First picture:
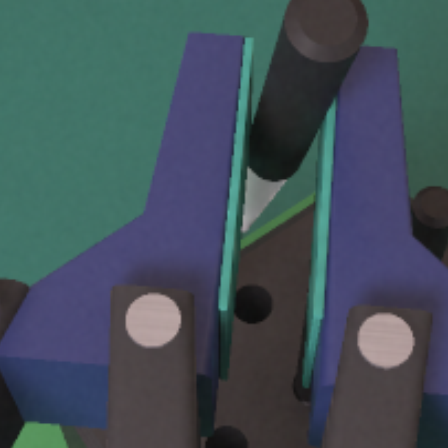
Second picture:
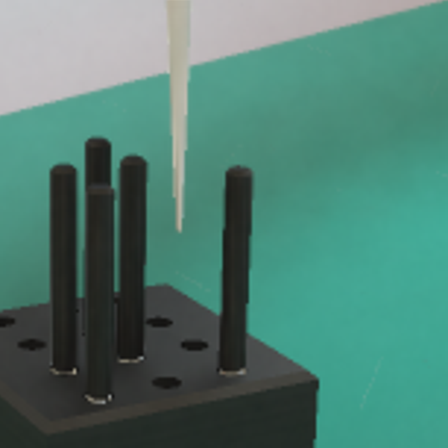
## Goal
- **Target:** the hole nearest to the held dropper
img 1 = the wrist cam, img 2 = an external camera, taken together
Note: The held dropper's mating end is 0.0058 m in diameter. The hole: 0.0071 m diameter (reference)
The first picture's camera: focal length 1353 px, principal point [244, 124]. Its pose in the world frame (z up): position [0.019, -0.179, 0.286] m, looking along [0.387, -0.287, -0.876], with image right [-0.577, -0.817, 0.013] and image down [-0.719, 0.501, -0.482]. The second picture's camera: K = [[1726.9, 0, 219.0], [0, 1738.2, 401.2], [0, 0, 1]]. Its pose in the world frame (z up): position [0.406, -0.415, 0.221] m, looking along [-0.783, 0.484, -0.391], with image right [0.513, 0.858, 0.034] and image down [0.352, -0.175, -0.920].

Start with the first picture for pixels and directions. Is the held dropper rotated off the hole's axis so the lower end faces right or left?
Left
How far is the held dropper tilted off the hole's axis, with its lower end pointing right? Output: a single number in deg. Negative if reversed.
-4
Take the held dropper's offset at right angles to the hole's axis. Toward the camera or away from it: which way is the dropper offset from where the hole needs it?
Toward
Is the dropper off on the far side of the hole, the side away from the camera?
No
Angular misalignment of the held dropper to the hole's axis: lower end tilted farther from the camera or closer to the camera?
Farther
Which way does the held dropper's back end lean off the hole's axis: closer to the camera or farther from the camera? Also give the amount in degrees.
Closer, 15 deg
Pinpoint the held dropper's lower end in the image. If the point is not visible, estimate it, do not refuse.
[244, 228]
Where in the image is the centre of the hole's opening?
[252, 304]
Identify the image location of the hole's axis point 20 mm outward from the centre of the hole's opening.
[254, 257]
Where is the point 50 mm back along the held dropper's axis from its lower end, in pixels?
[272, 156]
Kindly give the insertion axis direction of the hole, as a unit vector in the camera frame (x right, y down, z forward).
[-0.01, 0.48, 0.88]
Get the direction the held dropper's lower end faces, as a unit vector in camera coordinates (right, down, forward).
[-0.06, 0.23, 0.97]
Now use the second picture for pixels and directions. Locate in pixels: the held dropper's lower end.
[179, 231]
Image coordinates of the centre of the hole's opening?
[166, 382]
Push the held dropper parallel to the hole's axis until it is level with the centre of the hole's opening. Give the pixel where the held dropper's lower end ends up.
[175, 379]
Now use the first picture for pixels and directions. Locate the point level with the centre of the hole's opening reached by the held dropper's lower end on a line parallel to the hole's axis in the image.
[241, 315]
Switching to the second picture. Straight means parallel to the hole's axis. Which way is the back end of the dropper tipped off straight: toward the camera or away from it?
The back end is tipped away from the camera.
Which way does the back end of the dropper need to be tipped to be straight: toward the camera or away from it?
The back end needs to be tipped toward the camera.
